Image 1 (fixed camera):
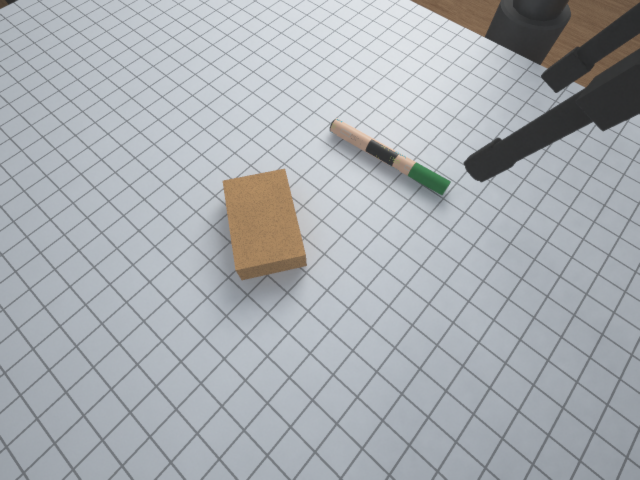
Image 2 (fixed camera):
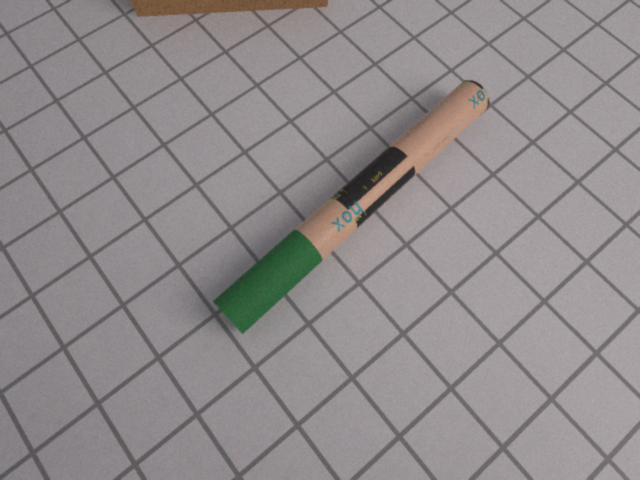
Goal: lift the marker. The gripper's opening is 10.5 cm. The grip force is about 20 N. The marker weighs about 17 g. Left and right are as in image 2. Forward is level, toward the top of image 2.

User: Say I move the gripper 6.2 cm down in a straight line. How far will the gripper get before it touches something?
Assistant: All the way
